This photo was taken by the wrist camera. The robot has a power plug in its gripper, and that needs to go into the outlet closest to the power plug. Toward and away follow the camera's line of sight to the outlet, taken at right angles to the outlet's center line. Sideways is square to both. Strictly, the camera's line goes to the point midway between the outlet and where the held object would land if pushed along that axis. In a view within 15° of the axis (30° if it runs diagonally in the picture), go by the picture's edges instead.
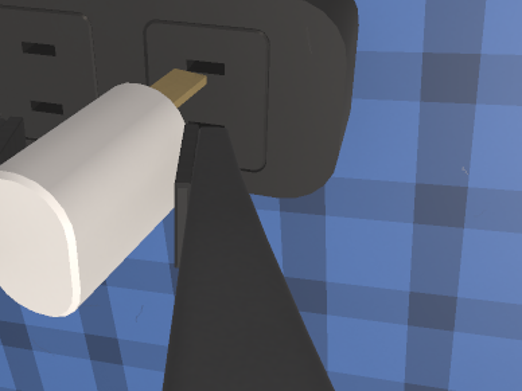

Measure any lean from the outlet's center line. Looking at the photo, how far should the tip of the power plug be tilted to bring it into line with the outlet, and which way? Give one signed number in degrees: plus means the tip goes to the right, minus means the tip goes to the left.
-9.3°

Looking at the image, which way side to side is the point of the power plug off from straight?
Right

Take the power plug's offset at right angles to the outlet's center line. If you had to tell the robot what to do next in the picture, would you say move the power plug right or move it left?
I'd say move it right.
